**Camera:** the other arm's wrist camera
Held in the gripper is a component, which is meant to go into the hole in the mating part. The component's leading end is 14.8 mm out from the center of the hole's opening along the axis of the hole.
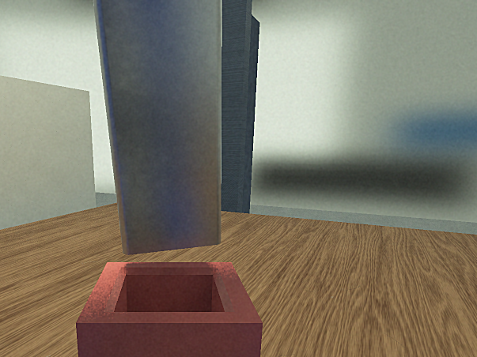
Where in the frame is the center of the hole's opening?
(169, 286)

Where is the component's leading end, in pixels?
(166, 231)

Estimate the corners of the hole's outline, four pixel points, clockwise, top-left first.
(125, 269), (212, 269), (226, 308), (112, 308)

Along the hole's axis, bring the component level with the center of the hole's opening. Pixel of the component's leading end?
(166, 272)

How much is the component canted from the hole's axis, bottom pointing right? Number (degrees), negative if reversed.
3

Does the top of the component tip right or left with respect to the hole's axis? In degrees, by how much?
Left, 3°

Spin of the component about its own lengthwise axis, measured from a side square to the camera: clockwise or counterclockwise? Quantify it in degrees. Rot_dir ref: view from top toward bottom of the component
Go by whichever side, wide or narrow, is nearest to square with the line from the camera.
Counterclockwise, 7°

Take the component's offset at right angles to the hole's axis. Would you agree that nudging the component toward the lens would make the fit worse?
No

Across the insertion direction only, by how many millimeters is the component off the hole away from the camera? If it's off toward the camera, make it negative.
+11.9 mm

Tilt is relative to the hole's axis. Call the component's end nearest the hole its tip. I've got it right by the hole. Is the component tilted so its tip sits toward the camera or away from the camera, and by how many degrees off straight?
Tip away from the camera, 8°

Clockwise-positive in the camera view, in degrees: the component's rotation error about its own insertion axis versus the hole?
-9°

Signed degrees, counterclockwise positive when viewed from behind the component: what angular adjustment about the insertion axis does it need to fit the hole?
-9
